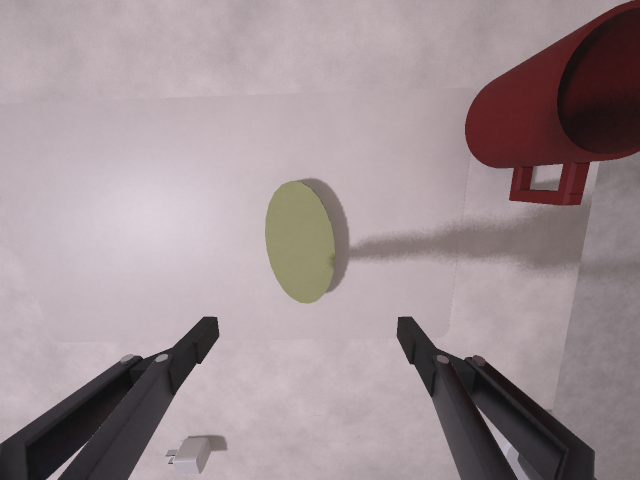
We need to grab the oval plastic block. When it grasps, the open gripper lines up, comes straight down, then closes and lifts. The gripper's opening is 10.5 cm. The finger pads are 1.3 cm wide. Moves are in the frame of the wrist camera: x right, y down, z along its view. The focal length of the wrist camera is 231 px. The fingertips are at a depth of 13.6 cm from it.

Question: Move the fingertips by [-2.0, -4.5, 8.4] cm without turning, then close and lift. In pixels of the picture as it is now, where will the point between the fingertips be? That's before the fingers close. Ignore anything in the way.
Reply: [291, 245]

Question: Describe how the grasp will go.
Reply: It's held firmly, and lifts cleanly.
